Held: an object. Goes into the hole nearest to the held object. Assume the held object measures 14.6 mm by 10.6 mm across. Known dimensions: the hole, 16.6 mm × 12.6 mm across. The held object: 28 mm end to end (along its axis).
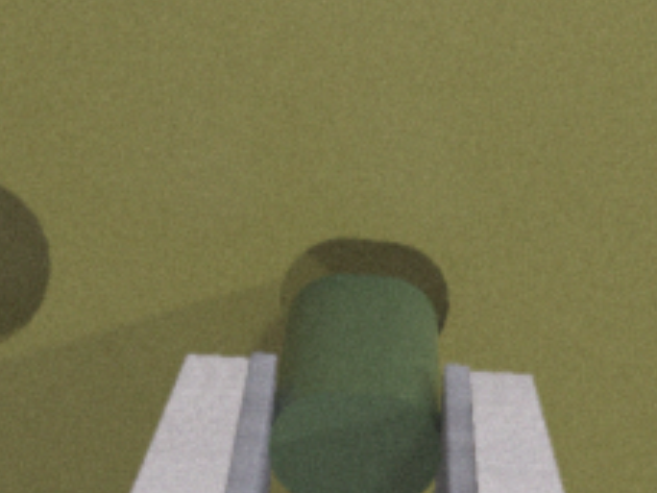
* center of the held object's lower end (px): (361, 326)
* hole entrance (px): (364, 302)
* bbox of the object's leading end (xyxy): [287, 274, 436, 377]
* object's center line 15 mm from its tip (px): (358, 389)
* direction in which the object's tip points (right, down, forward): [0.01, -0.33, 0.94]
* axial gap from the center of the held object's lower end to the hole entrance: 3 mm
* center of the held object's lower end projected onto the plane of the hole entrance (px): (359, 317)
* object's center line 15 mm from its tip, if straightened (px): (372, 377)

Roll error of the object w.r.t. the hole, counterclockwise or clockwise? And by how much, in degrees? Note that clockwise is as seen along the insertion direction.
4 degrees counterclockwise

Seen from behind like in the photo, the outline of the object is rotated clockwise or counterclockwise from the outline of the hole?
counterclockwise

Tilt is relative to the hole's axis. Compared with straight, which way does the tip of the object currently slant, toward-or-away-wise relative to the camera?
Toward the camera

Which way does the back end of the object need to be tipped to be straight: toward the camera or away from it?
The back end needs to be tipped toward the camera.

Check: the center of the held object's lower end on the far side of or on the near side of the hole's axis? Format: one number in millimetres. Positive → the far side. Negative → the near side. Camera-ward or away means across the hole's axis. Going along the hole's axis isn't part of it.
1

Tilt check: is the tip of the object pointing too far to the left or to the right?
right

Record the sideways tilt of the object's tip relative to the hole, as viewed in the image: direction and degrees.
Right, 6°
